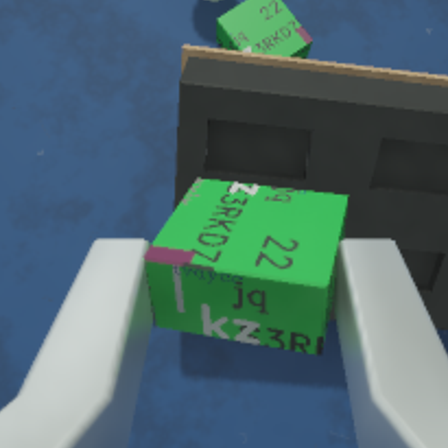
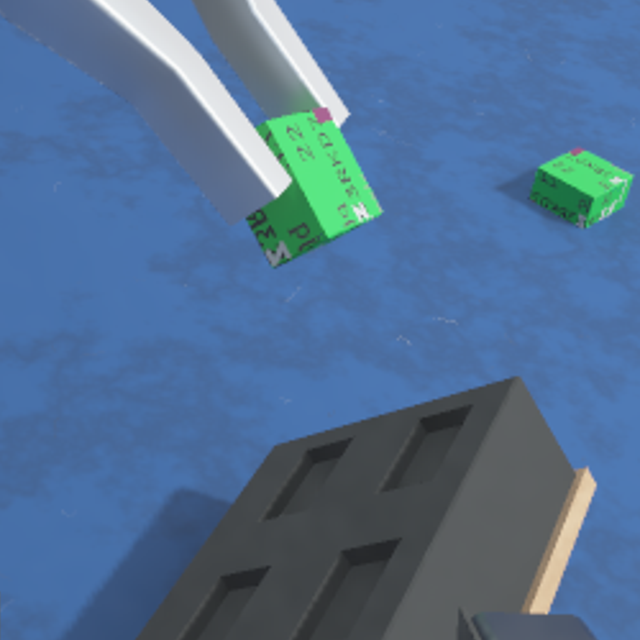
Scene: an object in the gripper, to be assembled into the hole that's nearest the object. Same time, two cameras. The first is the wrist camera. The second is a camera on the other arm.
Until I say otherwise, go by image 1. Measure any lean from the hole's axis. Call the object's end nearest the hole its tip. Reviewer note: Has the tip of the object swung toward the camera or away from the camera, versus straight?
The tip has swung 3° toward the camera.

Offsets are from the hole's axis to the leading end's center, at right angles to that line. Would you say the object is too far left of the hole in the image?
No

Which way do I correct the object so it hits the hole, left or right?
left

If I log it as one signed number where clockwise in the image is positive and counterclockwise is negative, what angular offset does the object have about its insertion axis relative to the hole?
-7°

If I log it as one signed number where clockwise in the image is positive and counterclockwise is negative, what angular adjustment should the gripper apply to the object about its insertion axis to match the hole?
7°

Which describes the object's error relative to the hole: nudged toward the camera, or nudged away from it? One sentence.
It's nudged toward the camera.

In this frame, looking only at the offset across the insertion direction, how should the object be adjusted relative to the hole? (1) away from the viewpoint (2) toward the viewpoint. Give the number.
1

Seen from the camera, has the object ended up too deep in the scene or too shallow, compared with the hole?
Too shallow

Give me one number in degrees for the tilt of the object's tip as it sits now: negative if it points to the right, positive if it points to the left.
-15°
